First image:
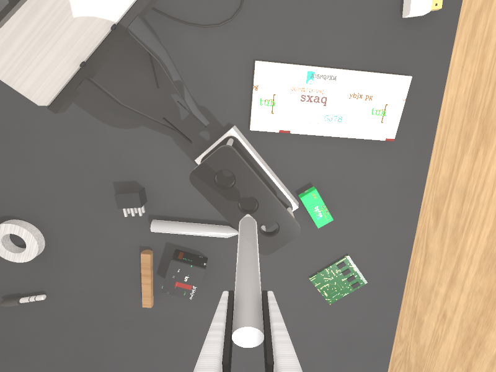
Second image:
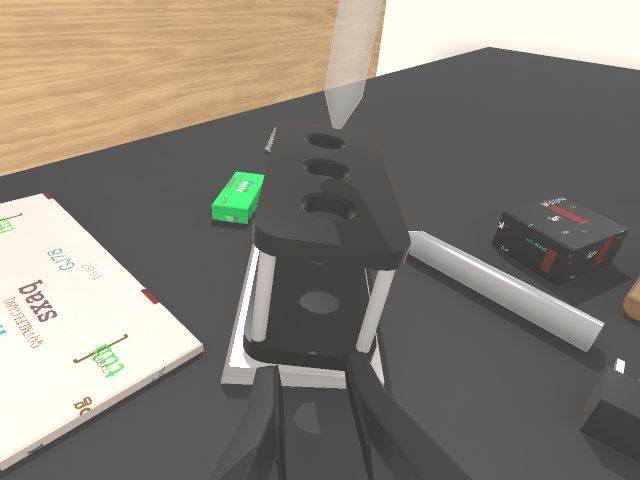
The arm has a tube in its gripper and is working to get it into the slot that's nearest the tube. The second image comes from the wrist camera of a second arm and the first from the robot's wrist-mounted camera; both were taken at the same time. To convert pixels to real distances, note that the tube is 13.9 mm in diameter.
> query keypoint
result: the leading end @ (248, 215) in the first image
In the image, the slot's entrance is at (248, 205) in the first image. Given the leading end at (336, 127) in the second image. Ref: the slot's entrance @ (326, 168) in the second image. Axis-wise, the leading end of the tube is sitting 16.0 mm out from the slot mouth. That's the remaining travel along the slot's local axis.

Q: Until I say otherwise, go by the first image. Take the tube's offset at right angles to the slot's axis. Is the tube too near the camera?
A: No

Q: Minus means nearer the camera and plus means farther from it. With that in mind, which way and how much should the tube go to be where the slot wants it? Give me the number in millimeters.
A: -1.9 mm

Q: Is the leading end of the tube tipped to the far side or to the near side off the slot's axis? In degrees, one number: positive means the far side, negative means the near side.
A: -1

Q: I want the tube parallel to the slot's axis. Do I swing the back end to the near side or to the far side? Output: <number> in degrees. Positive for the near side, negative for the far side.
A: 1
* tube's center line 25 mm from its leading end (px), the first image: (248, 233)
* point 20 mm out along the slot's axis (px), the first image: (247, 216)
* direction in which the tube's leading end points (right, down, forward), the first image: [0.00, -0.40, 0.92]
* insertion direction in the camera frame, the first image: [0.02, -0.38, 0.93]
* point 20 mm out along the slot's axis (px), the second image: (335, 118)
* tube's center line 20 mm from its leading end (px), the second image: (347, 71)
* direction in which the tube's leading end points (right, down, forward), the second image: [-0.16, 0.85, 0.50]
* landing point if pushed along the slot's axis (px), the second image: (329, 167)
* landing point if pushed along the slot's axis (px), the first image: (248, 207)
